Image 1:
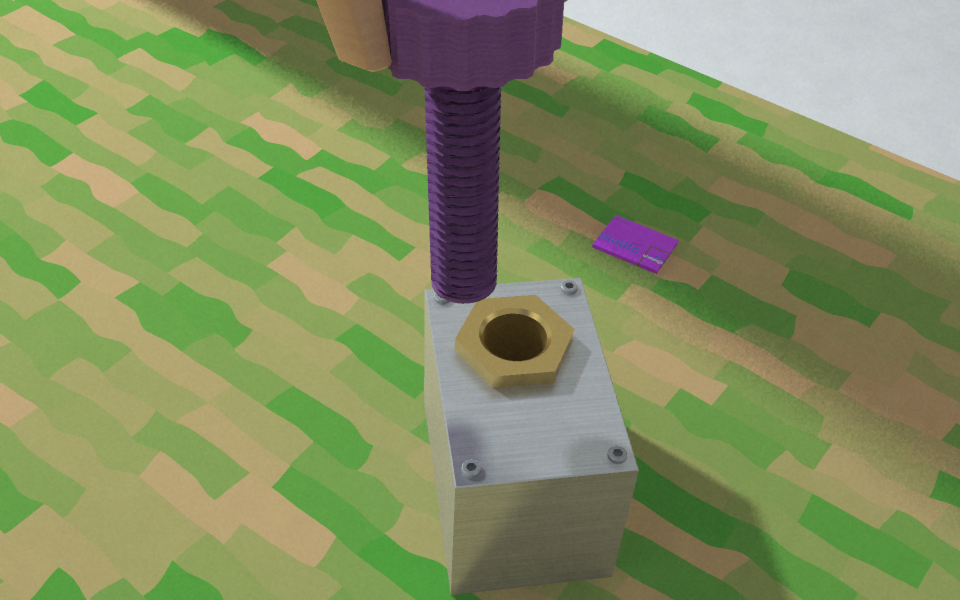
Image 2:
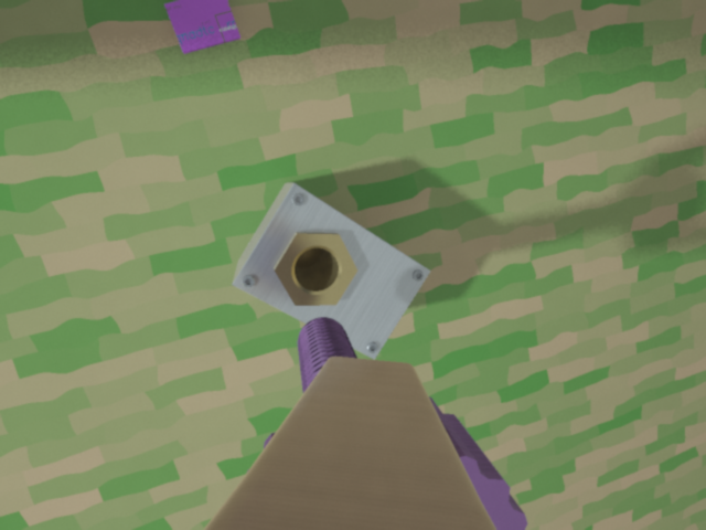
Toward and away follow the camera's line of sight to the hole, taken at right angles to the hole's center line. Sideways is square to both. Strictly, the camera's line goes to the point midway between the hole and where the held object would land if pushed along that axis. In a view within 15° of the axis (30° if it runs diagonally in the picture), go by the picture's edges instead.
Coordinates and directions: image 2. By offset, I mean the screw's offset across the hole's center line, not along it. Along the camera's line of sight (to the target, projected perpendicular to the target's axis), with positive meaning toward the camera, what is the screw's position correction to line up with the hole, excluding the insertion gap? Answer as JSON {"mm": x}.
{"mm": 17}
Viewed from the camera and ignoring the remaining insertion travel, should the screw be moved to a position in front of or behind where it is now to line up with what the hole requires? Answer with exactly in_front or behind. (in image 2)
in_front
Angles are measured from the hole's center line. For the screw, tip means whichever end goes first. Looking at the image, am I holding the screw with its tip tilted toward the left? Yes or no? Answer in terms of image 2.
No
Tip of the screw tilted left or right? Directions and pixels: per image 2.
Right
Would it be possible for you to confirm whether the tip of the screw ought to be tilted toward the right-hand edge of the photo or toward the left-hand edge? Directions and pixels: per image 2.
It ought to be tilted toward the left-hand edge.
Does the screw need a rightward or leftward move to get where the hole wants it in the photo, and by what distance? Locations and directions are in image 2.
Rightward, 12 mm
